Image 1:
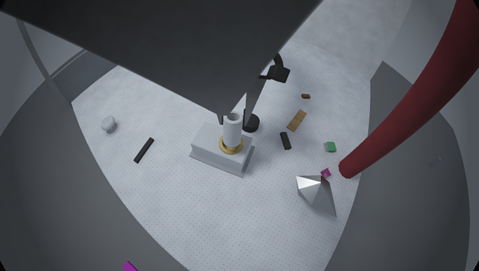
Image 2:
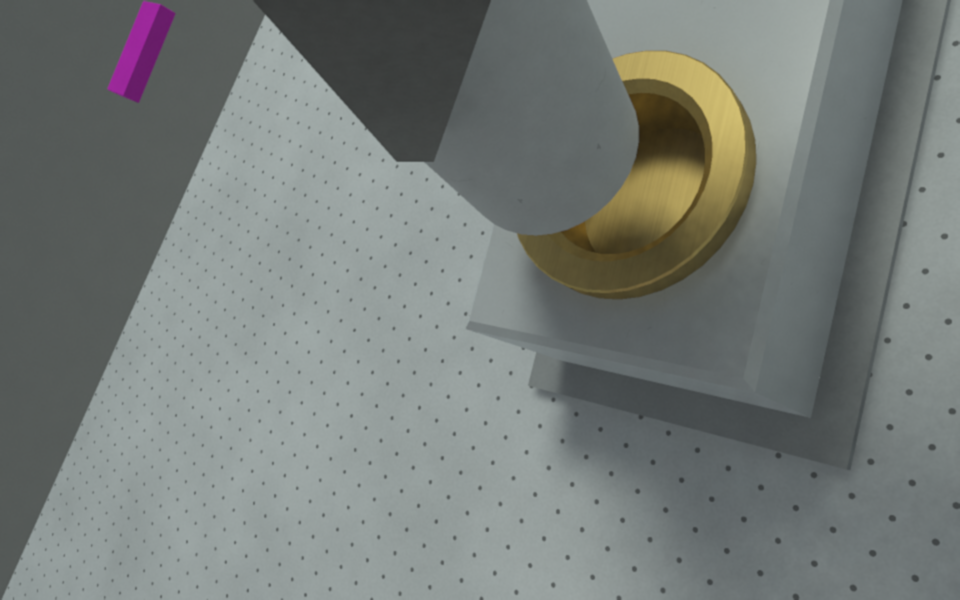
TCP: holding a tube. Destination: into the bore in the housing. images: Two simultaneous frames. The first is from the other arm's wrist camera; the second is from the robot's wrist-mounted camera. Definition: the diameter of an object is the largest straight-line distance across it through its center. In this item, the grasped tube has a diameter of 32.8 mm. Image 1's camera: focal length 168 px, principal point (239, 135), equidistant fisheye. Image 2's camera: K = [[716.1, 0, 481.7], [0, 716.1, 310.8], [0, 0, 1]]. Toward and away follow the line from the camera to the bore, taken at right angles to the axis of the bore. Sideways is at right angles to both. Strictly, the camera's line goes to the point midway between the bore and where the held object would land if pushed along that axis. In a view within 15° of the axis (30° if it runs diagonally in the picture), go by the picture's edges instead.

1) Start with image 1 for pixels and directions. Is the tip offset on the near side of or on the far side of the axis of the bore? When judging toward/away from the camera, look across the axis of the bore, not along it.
near side
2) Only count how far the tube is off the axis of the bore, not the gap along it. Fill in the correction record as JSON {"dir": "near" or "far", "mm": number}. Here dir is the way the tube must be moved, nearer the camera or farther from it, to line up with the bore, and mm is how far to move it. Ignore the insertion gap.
{"dir": "far", "mm": 5.8}
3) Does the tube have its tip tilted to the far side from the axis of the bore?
no
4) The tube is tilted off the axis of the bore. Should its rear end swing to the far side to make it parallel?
no
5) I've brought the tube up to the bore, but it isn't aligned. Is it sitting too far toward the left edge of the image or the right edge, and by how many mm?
The right edge, 1.0 mm
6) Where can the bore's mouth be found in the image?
(231, 142)
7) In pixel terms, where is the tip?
(231, 140)
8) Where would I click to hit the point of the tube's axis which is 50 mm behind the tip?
(233, 119)
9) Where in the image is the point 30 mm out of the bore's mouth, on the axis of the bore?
(231, 133)
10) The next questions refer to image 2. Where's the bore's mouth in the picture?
(616, 168)
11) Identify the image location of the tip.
(546, 148)
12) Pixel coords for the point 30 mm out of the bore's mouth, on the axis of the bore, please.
(536, 98)
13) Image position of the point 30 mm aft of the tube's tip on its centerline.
(477, 53)
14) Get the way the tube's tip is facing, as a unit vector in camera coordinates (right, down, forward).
[0.40, 0.25, 0.88]
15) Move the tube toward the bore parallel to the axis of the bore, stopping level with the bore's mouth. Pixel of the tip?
(589, 181)
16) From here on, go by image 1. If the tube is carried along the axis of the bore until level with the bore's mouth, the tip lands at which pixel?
(231, 145)
